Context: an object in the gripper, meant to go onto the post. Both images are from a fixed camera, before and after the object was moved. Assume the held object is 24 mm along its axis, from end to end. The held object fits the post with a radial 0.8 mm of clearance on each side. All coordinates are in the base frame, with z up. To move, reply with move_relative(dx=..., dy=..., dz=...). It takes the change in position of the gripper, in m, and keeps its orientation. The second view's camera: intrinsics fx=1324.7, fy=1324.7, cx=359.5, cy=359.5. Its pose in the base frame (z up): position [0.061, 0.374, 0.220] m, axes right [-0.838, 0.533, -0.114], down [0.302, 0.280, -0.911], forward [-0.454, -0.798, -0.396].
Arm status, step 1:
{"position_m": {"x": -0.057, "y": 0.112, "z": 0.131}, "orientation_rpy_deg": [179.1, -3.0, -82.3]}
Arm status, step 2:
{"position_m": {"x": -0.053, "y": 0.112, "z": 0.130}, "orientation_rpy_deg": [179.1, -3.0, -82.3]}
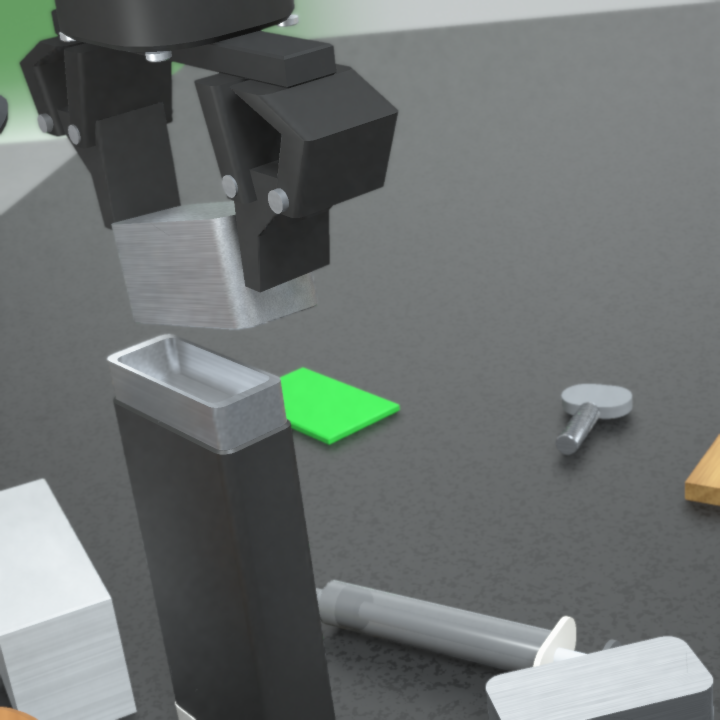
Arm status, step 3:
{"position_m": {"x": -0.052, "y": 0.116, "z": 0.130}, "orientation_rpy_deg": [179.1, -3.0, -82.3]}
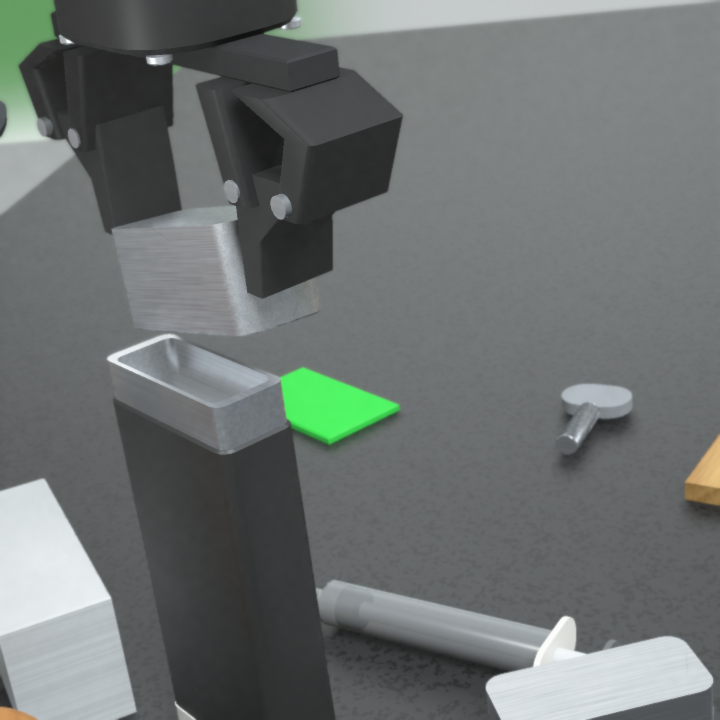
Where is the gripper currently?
{"x": -0.052, "y": 0.116, "z": 0.130}
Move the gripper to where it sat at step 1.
move_relative(dx=-0.005, dy=-0.004, dz=0.001)
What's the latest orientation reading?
[179.1, -3.0, -82.3]
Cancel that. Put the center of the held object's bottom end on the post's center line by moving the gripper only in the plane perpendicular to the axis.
move_relative(dx=0.011, dy=0.002, dz=0.000)
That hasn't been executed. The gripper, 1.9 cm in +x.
move_relative(dx=0.019, dy=0.000, dz=0.000)
